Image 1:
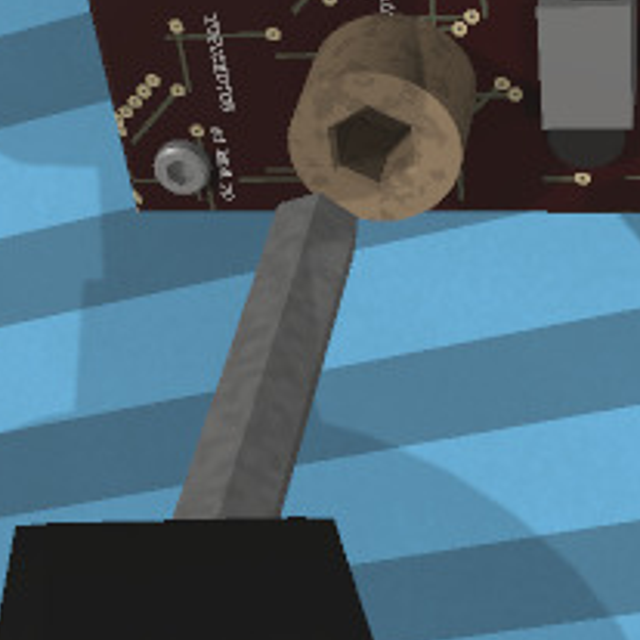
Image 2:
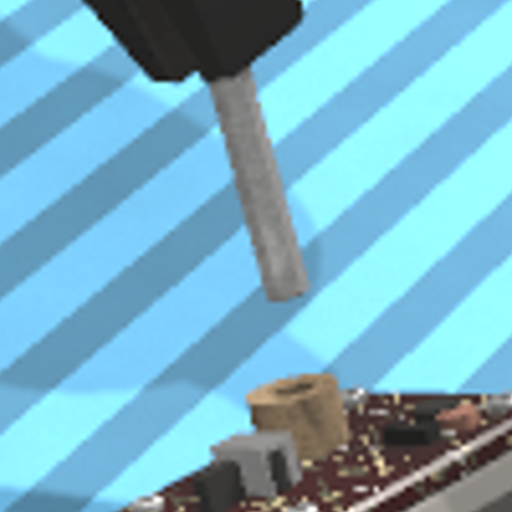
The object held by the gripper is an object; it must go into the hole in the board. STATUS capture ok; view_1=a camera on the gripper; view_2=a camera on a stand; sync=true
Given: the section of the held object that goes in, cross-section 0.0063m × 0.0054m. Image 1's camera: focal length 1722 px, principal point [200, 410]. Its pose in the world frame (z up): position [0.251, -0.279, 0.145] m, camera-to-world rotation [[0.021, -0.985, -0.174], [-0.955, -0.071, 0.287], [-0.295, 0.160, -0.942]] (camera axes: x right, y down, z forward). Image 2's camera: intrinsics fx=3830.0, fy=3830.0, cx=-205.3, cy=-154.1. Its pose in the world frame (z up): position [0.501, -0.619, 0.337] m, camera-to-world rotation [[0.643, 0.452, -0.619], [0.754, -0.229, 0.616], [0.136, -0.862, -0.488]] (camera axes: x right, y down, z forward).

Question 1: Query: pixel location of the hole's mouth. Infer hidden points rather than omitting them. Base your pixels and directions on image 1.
[374, 149]

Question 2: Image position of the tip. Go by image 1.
[317, 225]

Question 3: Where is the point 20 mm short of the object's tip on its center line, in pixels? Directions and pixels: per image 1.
[254, 431]

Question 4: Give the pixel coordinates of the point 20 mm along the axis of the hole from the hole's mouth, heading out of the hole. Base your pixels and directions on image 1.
[322, 317]

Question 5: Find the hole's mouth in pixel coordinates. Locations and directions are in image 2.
[291, 388]

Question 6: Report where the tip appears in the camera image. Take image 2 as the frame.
[289, 296]

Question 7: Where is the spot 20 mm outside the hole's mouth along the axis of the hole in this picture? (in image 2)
[258, 252]

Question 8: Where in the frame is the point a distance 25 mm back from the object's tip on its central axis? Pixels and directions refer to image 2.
[242, 125]

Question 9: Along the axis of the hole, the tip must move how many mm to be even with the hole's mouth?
13.2 mm

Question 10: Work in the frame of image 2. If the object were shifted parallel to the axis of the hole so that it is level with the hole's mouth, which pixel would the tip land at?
[310, 385]

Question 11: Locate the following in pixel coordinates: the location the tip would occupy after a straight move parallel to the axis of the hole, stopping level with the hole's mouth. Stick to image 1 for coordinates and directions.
[352, 120]

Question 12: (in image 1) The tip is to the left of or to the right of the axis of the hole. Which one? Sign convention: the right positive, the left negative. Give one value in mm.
-2.2

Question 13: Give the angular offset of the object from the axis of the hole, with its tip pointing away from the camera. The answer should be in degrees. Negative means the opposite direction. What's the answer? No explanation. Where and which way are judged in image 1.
-2

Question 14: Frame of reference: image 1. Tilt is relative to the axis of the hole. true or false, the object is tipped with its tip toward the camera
true

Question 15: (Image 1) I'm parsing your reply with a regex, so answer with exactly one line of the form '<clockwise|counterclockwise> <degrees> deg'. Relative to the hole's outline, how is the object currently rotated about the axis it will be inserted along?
clockwise 12 deg

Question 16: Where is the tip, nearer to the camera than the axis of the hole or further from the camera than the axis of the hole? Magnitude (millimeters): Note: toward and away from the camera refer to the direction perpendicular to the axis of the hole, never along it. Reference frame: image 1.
nearer, 1.9 mm

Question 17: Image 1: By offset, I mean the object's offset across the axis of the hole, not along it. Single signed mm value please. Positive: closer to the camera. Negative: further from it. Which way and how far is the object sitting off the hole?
1.9

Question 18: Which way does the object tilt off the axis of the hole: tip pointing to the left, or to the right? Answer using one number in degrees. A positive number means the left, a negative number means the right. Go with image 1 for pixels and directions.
1

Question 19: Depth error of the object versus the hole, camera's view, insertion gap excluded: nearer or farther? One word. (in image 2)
nearer

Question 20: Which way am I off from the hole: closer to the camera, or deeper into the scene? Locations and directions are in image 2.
Closer to the camera.
